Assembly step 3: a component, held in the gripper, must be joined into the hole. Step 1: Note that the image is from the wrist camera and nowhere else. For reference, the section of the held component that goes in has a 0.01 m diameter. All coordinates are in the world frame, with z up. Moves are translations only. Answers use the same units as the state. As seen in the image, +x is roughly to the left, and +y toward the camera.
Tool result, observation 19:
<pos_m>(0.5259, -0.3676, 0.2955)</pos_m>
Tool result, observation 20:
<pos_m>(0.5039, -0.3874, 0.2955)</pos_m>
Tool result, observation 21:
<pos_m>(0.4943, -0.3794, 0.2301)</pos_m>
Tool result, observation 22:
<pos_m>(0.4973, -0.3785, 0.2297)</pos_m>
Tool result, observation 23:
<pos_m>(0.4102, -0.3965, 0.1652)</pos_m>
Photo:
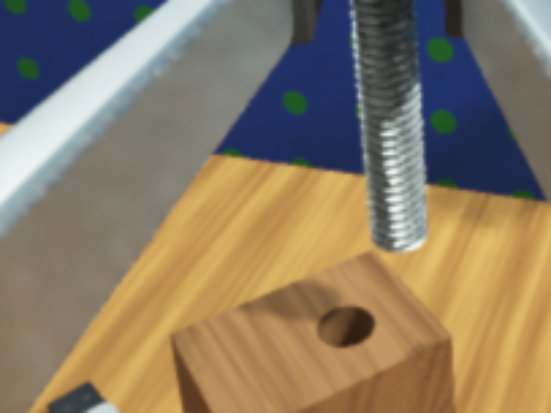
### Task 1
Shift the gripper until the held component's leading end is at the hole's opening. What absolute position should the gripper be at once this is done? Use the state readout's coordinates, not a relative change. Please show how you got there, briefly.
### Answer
Now at (0.4102, -0.3965, 0.1652)
Move by (0.0103, 0.0002, -0.0187)
x: 0.4102 + 0.0103 = 0.4205
y: -0.3965 + 0.0002 = -0.3963
z: 0.1652 - 0.0187 = 0.1465
So: (0.4205, -0.3963, 0.1465)
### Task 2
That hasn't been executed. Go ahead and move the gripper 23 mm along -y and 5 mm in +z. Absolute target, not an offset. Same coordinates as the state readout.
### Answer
(0.4102, -0.4195, 0.1702)
